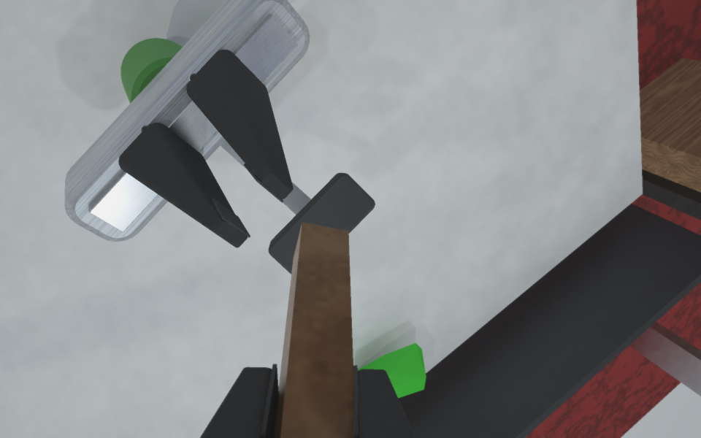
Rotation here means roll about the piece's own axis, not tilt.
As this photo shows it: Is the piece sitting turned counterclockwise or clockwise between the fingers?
Clockwise

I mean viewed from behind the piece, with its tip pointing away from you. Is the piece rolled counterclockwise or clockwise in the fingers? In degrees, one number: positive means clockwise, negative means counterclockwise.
13

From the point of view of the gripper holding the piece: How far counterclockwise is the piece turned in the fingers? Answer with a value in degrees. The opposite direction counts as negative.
-13
